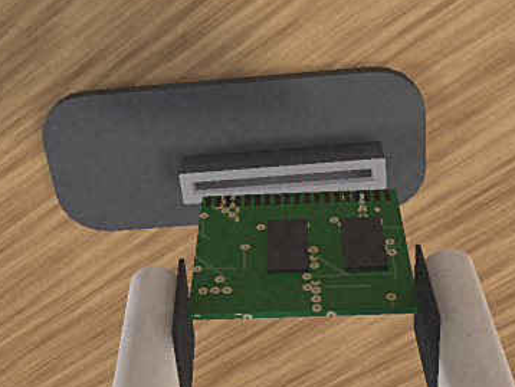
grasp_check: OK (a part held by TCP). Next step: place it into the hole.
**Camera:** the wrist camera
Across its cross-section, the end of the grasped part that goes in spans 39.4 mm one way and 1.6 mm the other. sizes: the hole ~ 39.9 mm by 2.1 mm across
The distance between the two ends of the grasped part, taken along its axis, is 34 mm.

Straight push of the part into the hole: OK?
No. Move the part 3 mm left and 8 mm away from the camera. Then guide it straight in.
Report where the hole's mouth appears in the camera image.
(283, 181)
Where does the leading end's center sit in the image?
(298, 195)
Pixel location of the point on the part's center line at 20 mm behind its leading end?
(300, 260)
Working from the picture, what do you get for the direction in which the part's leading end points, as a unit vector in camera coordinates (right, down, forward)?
[0.03, -0.47, 0.88]
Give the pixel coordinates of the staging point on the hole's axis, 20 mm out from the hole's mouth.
(285, 239)
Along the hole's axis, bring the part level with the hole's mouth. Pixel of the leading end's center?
(295, 151)
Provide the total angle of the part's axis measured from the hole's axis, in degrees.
1°
